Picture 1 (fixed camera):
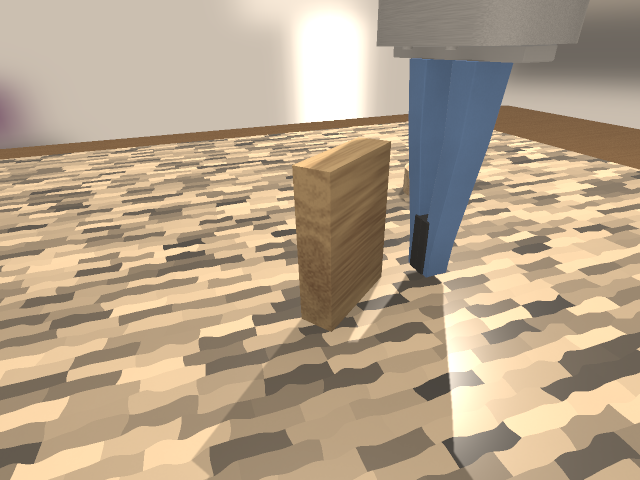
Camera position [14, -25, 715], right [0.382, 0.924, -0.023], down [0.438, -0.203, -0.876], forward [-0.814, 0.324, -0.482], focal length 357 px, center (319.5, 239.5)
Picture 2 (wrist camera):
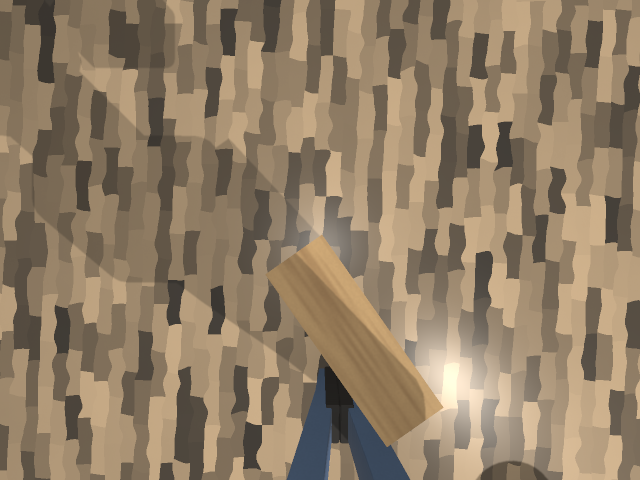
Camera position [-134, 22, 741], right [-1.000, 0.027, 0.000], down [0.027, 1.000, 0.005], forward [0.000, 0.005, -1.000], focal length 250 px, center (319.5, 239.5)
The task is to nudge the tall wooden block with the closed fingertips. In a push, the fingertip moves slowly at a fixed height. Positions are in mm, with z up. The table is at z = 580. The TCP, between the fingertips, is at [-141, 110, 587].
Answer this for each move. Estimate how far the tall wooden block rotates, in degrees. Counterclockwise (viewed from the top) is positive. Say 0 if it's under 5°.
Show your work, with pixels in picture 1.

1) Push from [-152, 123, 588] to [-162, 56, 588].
Center of mass: [345, 231]
Path: [431, 252] to [336, 267]
Looking along the push, its line passes 19 mm right of the center of mass.
Pushing on the right turns it counterclockwise.
Answer: 30
